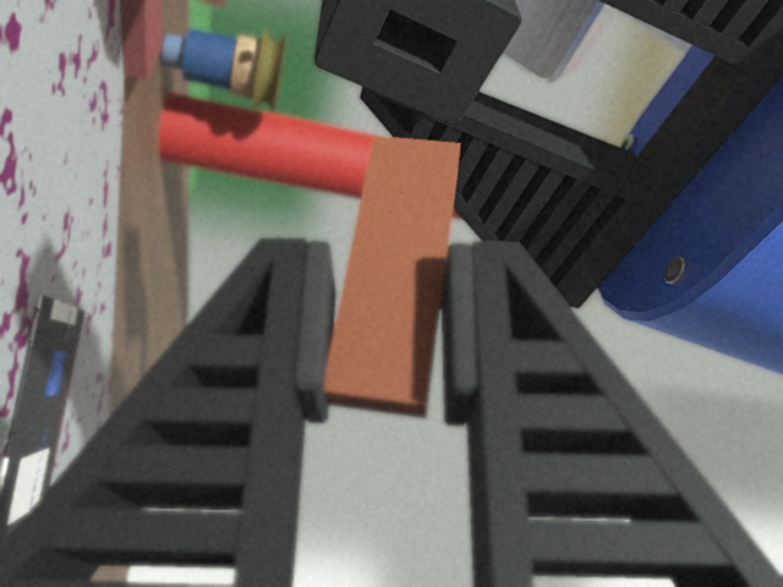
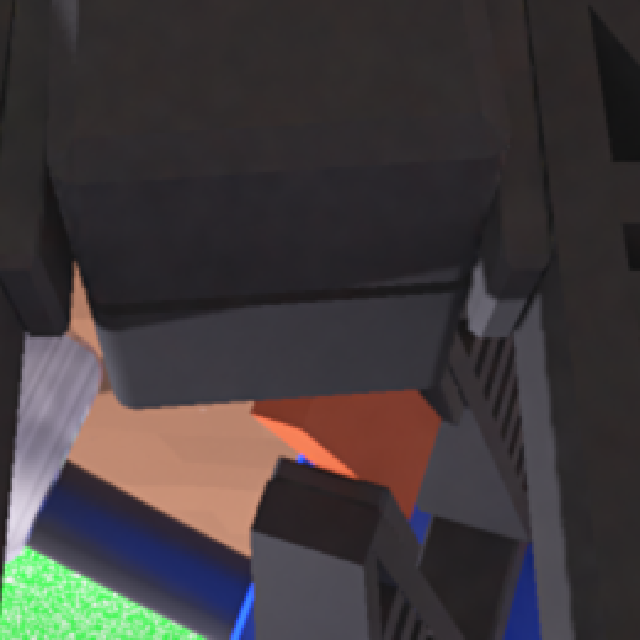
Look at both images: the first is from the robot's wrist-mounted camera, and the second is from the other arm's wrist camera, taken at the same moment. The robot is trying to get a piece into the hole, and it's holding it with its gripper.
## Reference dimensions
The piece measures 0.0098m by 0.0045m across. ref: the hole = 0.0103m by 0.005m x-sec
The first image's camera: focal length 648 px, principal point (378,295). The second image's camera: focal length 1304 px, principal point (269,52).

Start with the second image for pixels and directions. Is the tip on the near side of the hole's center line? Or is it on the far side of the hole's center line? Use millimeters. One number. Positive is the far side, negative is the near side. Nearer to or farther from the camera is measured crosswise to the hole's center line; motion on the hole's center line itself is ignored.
0.3
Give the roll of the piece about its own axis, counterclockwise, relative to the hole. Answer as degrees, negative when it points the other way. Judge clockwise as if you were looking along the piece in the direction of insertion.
27
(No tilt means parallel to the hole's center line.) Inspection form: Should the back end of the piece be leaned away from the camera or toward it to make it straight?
The back end should be leaned 3° toward the camera.
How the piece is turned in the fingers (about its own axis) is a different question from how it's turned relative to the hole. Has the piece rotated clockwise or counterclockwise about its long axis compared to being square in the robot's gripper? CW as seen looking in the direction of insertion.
Counterclockwise
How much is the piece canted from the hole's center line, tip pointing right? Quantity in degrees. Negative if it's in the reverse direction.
-20
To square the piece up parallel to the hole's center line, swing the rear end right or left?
Left
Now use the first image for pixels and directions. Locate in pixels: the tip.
(416,152)
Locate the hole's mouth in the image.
(415,42)
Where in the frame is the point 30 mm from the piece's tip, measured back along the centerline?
(375,400)
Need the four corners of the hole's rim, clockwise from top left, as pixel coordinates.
(390,10), (456,41), (439,72), (374,43)
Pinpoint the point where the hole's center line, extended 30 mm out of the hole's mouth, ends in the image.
(429,165)
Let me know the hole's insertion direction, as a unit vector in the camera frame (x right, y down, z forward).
[-0.01, -0.71, 0.70]
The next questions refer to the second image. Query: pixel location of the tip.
(297,360)
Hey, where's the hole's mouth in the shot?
(266,210)
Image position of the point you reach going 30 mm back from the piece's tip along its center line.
(402,460)
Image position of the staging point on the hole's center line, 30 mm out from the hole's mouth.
(270,389)
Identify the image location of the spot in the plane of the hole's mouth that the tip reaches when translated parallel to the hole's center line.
(302,207)
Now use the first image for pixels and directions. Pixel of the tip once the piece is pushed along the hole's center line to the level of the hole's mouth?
(408,55)
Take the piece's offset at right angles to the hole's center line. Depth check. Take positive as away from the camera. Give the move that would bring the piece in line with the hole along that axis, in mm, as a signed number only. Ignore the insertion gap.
-1.8
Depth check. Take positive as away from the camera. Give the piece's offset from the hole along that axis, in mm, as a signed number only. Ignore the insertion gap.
+1.8
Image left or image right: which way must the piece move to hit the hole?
Image right
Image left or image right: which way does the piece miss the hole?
Image left
